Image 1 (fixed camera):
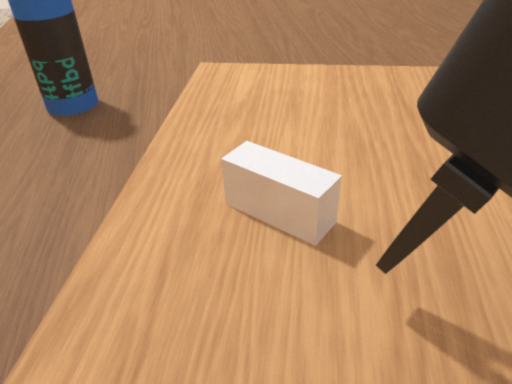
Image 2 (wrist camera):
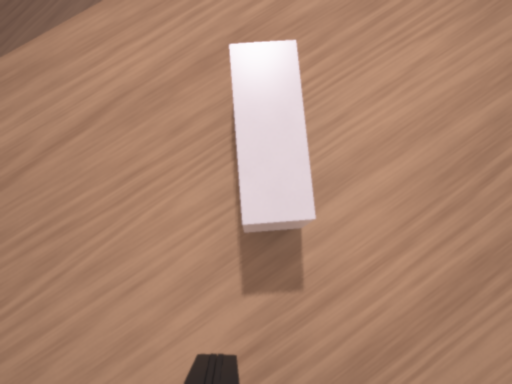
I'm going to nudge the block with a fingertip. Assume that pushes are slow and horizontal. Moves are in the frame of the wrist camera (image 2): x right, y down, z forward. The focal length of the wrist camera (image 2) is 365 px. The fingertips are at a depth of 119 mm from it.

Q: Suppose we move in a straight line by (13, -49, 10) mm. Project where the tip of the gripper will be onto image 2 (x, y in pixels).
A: (257, 208)

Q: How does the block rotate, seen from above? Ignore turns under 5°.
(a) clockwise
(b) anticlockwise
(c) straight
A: c
